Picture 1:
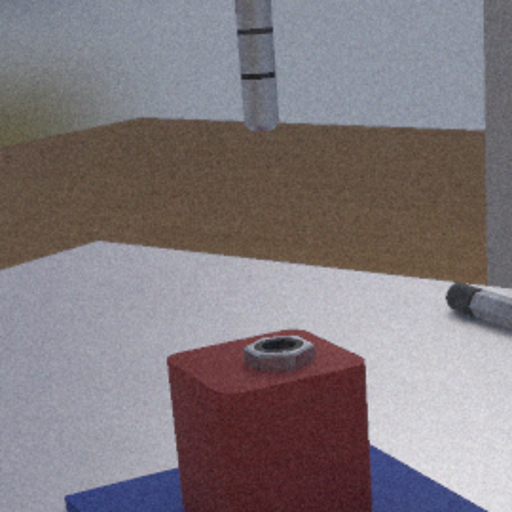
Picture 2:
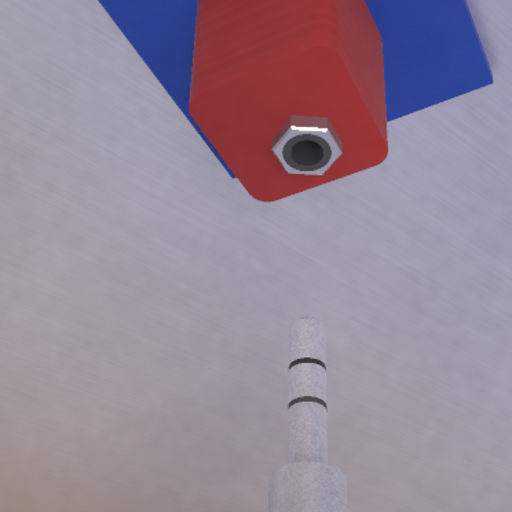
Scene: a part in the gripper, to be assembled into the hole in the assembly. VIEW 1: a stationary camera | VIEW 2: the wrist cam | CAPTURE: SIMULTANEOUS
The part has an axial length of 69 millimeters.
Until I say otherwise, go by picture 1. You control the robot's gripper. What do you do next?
It's lined up and straight, so slide it straight in.
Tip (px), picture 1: (262, 129)
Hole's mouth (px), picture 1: (278, 345)
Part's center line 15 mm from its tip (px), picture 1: (255, 42)
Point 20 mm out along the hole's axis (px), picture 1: (270, 242)
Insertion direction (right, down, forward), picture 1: [0.07, 0.92, 0.38]
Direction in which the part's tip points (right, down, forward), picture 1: [0.06, 0.92, 0.38]
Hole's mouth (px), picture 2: (307, 153)
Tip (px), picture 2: (307, 324)
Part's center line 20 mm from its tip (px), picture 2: (307, 424)
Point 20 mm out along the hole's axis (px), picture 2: (307, 232)
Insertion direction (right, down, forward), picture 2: [0.00, -0.89, 0.46]
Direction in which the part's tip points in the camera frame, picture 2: [0.00, -0.89, 0.46]
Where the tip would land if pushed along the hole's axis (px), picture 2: (307, 153)
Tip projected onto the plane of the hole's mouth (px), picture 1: (278, 345)
